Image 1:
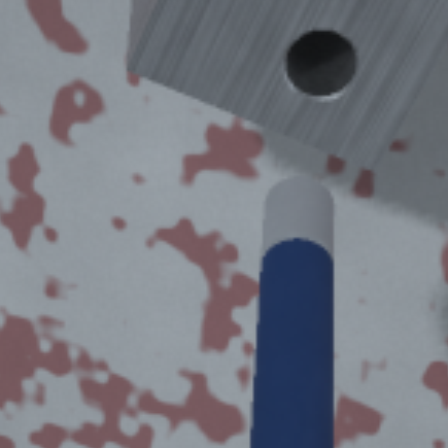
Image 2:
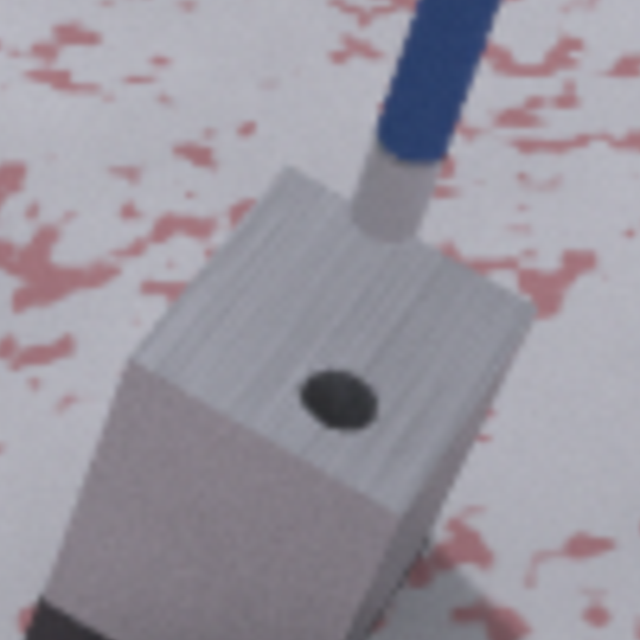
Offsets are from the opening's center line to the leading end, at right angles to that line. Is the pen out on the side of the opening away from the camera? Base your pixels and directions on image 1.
Yes
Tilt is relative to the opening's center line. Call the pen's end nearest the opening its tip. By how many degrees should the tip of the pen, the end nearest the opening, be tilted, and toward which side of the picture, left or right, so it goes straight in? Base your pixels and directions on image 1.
3° to the left
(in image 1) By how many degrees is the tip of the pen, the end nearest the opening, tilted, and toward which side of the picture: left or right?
3° to the right
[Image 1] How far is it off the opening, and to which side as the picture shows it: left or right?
3.9 mm to the left
